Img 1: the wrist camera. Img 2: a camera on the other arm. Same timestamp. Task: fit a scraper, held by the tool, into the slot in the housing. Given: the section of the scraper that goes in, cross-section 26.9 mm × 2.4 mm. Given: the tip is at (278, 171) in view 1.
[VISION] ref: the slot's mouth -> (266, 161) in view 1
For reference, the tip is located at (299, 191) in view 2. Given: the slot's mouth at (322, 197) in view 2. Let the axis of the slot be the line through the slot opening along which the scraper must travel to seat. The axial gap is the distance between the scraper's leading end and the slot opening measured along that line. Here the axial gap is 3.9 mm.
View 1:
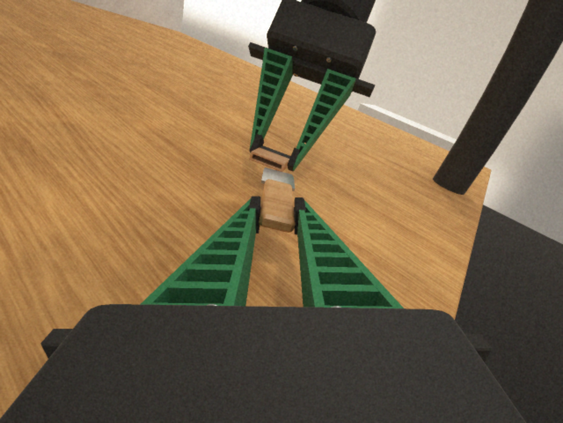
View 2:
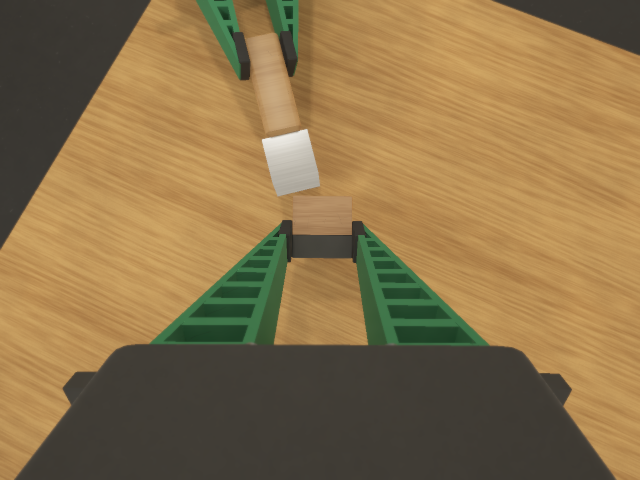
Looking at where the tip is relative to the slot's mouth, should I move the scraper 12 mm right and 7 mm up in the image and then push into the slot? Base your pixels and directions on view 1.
No. That move goes the wrong way. Tilt the scraper's rear end 14.1° left and 4.9° up in the image, pivoting on its tip. Move the scraper 12 mm left and 7 mm up in the image. Then slide it straight in.

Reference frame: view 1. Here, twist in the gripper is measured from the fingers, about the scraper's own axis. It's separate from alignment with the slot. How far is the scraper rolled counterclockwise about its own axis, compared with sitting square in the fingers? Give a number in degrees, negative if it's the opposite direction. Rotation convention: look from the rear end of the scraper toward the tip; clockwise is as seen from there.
-13.4
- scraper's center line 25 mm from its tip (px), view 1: (278, 181)
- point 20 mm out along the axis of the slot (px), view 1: (259, 166)
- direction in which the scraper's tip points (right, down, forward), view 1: [-0.02, -0.45, 0.89]
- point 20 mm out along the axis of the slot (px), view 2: (322, 162)
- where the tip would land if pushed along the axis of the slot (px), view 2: (298, 198)
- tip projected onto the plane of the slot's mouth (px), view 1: (279, 170)

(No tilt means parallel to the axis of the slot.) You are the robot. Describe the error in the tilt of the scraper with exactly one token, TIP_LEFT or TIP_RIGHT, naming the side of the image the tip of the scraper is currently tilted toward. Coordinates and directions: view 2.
TIP_RIGHT

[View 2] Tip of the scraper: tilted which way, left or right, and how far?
14.9° to the right
